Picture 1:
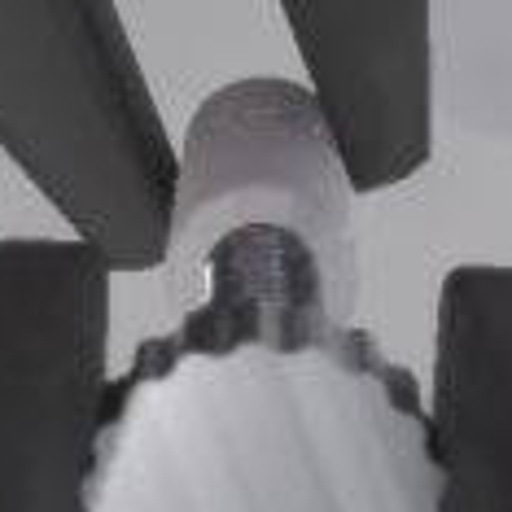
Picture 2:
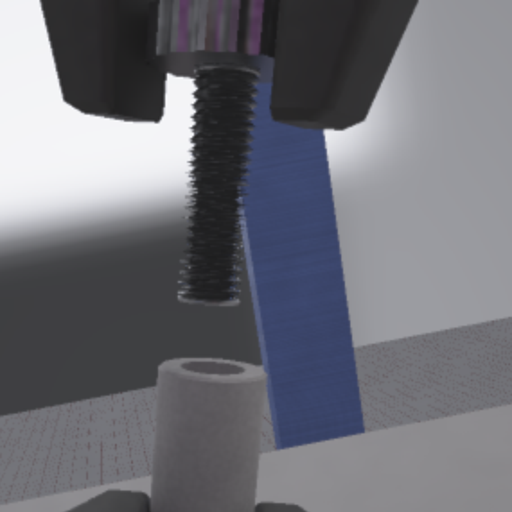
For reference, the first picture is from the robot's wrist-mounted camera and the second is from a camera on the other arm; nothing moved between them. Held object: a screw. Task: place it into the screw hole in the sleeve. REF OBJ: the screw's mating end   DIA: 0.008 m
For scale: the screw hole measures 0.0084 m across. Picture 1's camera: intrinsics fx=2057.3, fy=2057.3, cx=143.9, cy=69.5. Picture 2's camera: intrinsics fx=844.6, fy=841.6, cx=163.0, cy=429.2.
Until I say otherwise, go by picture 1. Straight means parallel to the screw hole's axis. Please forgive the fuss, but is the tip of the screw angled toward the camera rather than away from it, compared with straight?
Yes
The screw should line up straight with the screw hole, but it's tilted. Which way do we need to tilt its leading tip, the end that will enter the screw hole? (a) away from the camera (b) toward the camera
a
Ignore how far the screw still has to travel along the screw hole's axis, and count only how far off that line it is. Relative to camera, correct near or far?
Far
